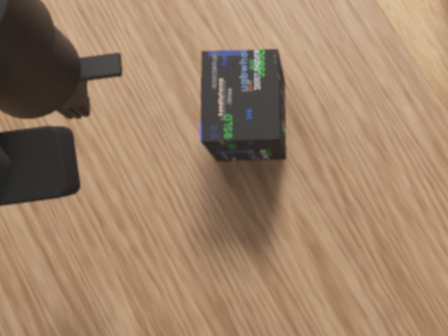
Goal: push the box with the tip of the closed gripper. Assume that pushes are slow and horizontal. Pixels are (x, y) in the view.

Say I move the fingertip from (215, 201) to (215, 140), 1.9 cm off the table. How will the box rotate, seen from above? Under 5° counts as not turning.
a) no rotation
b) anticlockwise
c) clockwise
c
